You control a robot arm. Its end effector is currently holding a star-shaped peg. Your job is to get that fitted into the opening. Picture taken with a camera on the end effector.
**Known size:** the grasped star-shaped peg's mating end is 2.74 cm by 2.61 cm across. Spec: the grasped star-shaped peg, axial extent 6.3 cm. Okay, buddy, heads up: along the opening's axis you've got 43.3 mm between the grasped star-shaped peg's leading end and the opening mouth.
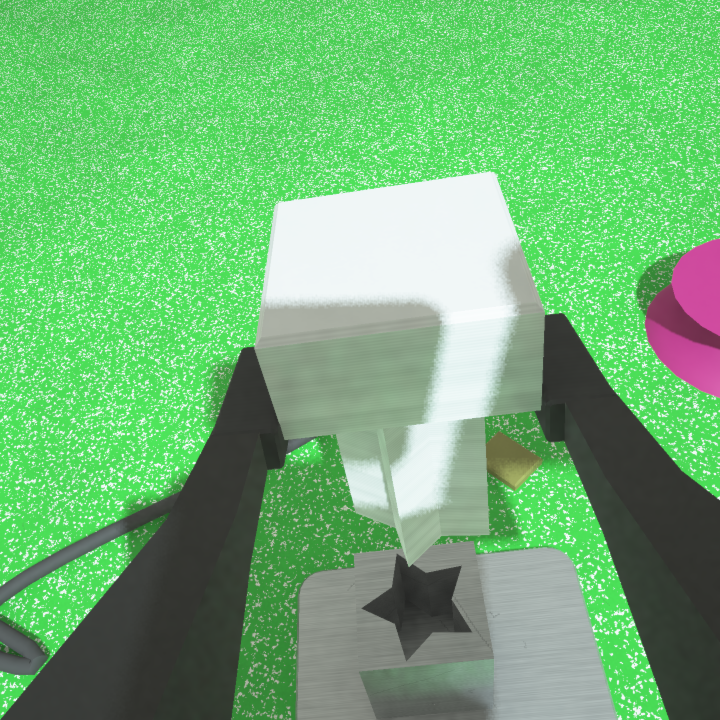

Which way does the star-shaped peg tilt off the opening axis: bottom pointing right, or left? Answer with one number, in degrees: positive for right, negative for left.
1
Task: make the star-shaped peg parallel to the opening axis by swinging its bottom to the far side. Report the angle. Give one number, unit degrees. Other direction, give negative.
5
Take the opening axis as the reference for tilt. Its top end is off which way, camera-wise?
Away from the camera.
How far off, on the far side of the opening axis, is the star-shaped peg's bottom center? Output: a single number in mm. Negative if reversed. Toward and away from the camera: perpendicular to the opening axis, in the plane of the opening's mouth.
0.8
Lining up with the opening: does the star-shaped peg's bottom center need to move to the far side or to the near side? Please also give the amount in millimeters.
0.8 mm to the near side
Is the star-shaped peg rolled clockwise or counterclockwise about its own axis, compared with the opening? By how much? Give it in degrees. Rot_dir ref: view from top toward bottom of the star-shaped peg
1 deg clockwise
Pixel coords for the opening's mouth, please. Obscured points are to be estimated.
[419, 602]
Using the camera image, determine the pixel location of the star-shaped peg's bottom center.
[425, 505]
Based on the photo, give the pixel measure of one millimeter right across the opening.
4.0
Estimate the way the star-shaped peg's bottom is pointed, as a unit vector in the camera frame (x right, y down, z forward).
[0.15, 0.74, 0.66]
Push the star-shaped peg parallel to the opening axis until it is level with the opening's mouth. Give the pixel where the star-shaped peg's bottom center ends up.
[436, 597]
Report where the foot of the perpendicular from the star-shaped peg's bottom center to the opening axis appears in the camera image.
[404, 511]
